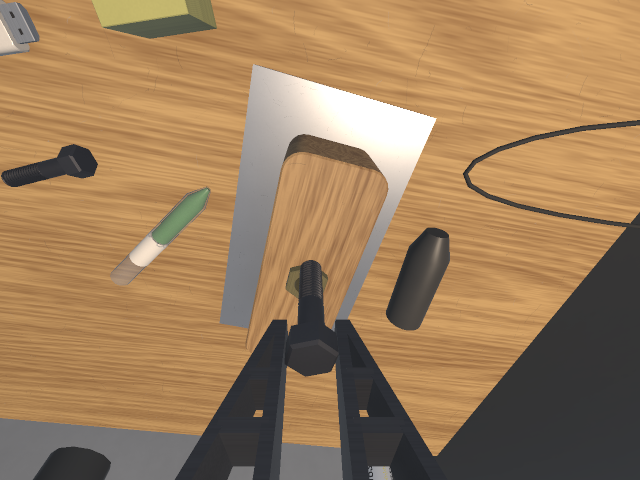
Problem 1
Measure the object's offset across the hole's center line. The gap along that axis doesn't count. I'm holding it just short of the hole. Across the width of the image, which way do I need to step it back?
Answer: To the left.

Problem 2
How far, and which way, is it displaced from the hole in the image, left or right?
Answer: 1.9 mm right

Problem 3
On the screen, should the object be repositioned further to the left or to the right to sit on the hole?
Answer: It should be repositioned further to the left.

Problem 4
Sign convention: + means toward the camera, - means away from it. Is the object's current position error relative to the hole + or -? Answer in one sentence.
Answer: The error is +.

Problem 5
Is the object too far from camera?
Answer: No

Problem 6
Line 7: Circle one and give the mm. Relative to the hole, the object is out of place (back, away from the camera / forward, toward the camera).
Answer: Forward, toward the camera, 11.0 mm
